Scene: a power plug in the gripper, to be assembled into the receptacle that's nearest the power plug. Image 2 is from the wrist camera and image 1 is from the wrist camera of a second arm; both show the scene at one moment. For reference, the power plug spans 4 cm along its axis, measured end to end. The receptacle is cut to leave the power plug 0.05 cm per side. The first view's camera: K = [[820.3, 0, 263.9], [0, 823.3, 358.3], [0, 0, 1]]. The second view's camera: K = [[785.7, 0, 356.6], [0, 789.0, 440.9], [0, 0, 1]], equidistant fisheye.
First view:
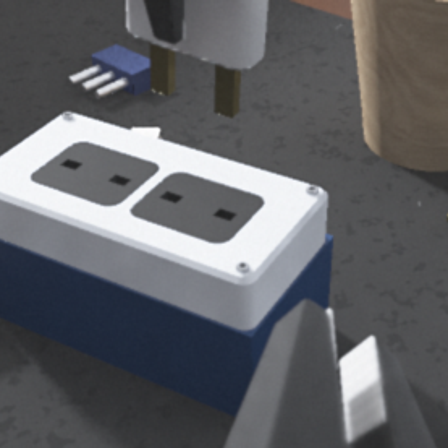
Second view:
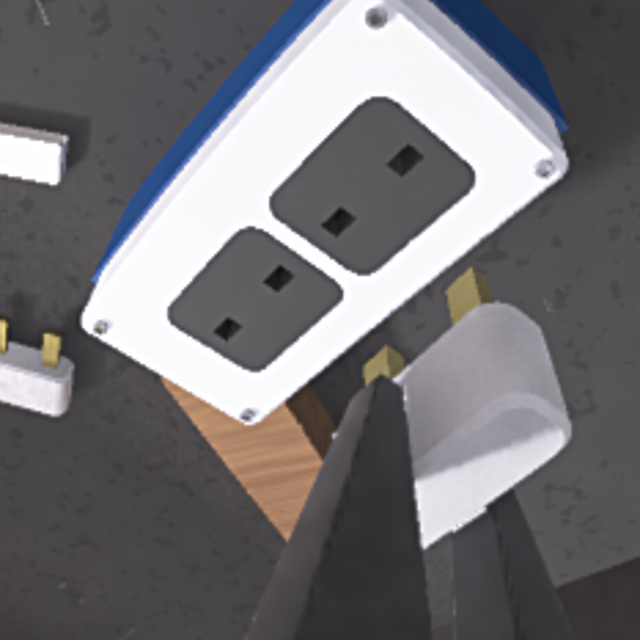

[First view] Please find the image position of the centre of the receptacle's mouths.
(197, 205)

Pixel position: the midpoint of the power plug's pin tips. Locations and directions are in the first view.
(194, 102)

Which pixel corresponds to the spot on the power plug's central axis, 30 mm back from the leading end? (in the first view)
(195, 3)

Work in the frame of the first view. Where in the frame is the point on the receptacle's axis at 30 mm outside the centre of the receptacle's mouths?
(192, 127)

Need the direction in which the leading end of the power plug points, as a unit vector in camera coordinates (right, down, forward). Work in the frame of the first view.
[-0.07, 0.67, 0.74]

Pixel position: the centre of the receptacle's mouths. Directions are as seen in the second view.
(370, 192)

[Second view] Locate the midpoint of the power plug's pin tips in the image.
(423, 322)

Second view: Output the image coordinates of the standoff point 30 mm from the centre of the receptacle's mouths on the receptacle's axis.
(366, 272)

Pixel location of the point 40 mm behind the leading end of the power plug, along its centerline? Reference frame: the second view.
(446, 492)

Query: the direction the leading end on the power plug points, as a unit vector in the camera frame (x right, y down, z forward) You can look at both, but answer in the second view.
[-0.02, -0.71, 0.70]

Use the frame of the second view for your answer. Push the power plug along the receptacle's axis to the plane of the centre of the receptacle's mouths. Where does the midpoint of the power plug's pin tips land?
(419, 194)

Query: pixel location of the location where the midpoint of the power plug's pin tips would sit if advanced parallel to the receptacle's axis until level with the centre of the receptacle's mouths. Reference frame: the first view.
(202, 223)

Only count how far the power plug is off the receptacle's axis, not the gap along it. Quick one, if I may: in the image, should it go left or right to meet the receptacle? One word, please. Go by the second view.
left

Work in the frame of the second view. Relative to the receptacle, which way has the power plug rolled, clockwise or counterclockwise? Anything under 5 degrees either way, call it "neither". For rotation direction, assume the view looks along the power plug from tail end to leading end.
neither

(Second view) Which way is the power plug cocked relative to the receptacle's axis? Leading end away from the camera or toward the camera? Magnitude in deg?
Away, 4 degrees

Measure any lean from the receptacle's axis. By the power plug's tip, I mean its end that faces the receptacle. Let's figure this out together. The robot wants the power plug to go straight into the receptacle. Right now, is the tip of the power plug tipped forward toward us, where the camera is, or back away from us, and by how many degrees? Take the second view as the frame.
Back away from us, 4 degrees.

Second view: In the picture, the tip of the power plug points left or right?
left

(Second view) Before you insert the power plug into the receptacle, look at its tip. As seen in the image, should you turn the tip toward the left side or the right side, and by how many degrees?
The right side, 4 degrees

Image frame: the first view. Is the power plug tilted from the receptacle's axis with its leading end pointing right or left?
Left

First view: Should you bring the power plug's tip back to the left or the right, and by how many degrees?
The right, 4°
